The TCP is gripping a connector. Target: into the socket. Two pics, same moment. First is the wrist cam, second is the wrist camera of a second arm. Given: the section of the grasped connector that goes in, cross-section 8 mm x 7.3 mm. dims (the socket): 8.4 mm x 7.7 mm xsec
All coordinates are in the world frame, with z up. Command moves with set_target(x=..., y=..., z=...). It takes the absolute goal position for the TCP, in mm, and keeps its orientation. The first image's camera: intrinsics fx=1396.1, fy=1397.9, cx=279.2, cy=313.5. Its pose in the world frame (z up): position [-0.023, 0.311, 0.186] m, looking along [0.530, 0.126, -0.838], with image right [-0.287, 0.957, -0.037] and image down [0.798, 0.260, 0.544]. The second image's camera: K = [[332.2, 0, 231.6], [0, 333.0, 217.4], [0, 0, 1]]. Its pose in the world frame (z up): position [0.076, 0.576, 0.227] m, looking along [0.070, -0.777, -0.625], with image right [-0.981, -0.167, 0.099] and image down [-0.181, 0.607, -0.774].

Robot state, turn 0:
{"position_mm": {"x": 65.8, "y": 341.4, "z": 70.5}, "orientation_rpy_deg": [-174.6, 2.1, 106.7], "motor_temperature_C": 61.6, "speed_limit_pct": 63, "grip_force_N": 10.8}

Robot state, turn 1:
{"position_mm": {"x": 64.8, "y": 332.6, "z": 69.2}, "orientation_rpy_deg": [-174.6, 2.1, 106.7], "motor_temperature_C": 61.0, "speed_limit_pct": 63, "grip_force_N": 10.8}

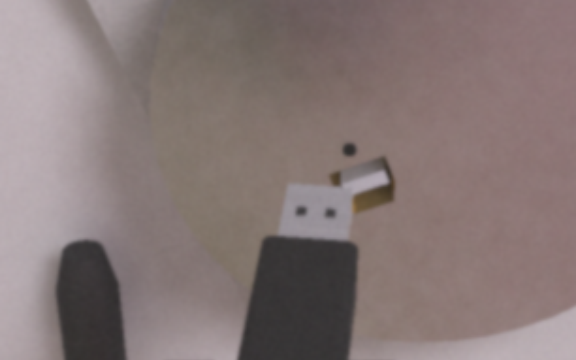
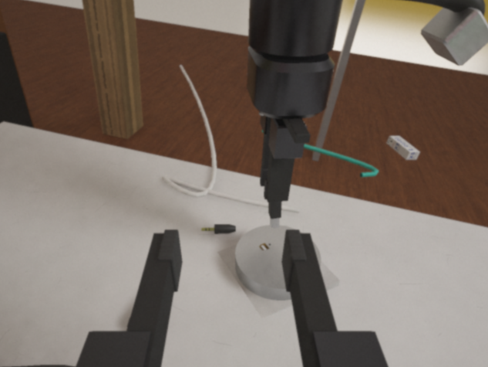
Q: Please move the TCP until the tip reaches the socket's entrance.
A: set_target(x=70.6, y=340.8, z=48.3)

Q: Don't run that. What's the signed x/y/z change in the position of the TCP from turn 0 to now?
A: {"x": -1.0, "y": -8.8, "z": -1.3}

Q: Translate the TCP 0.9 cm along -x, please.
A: set_target(x=55.8, y=332.6, z=69.2)
